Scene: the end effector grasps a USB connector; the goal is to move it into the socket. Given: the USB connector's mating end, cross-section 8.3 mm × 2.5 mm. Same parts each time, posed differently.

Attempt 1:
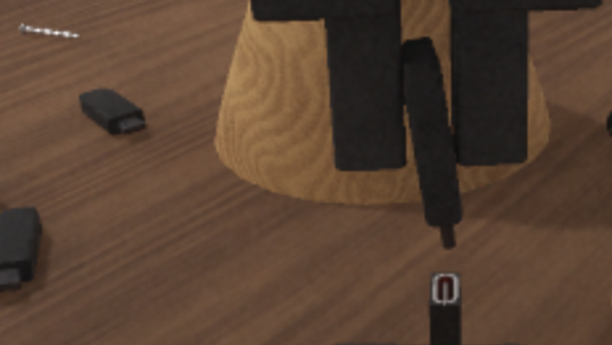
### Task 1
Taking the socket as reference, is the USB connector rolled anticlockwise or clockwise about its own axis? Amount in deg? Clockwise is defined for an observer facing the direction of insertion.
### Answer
anticlockwise, 4°
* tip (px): (448, 236)
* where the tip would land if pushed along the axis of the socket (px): (449, 281)
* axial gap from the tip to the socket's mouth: 1.0 cm

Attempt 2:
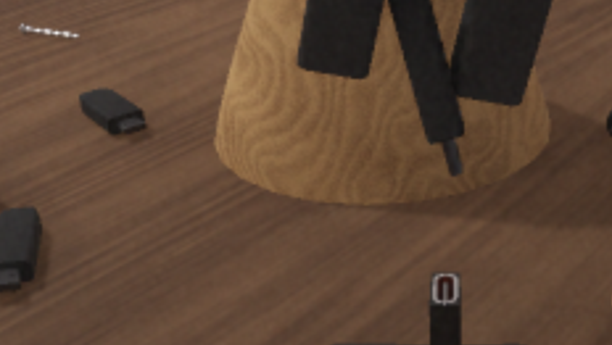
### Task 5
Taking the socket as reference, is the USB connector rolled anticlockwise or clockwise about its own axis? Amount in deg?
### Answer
anticlockwise, 4°
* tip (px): (456, 169)
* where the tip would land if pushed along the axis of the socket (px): (458, 285)
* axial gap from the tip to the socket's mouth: 2.4 cm

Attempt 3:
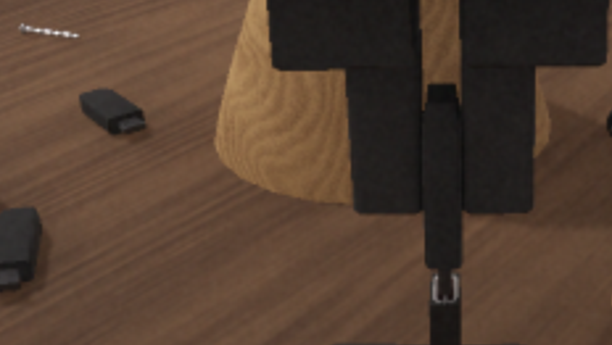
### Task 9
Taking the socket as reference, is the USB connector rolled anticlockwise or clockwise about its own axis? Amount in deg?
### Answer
0°
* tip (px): (445, 284)
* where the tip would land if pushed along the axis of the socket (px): (445, 288)
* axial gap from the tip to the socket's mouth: 0.1 cm

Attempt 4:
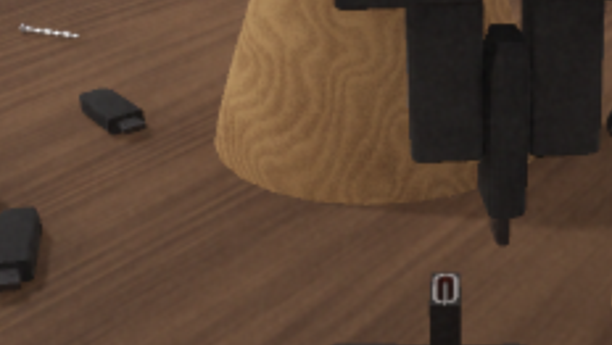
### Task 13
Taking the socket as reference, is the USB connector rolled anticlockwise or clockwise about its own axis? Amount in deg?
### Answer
anticlockwise, 10°
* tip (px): (499, 235)
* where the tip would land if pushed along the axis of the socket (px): (498, 290)
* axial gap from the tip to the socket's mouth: 1.2 cm

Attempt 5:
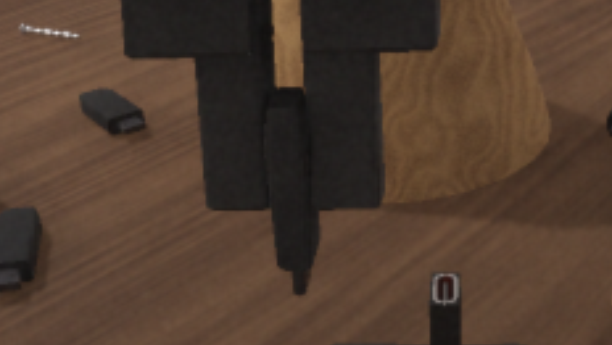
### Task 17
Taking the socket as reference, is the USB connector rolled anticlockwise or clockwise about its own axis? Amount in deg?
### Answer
0°
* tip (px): (302, 284)
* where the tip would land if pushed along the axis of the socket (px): (302, 285)
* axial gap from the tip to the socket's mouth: 0.0 cm

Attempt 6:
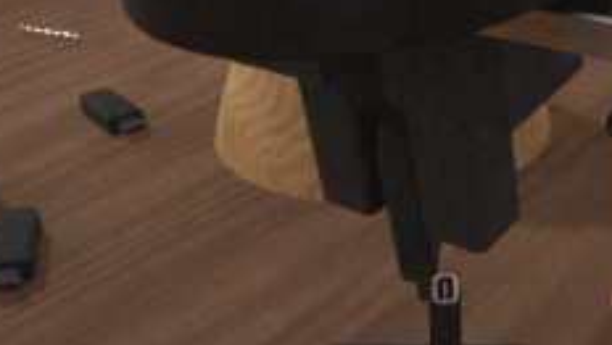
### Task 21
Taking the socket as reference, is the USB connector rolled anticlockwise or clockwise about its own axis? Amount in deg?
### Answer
clockwise, 3°
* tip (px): (426, 287)
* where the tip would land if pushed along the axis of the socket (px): (427, 290)
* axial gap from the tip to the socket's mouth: 0.1 cm

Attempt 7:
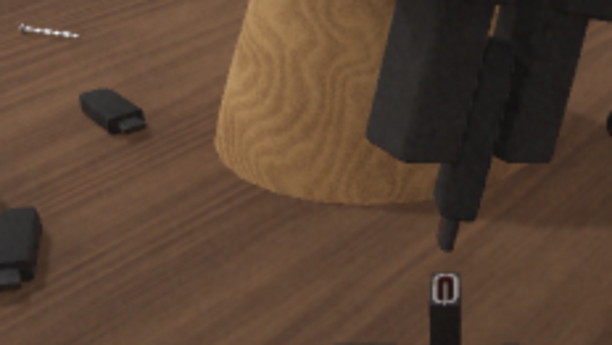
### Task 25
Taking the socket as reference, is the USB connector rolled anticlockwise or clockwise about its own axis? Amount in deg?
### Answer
anticlockwise, 8°
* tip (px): (443, 243)
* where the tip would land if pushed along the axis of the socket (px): (444, 288)
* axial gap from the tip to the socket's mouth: 1.0 cm

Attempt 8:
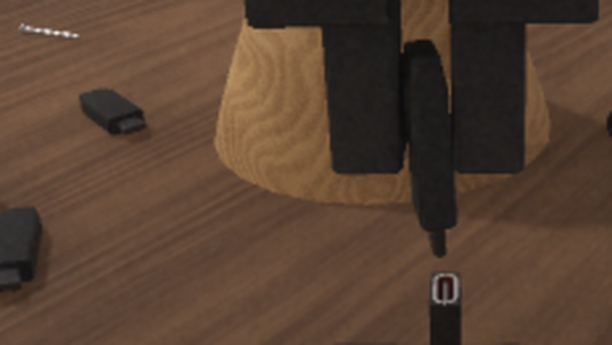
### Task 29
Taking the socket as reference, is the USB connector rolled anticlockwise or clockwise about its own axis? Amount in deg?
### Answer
anticlockwise, 12°
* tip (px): (437, 246)
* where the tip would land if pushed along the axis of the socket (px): (438, 286)
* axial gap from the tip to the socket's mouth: 0.9 cm
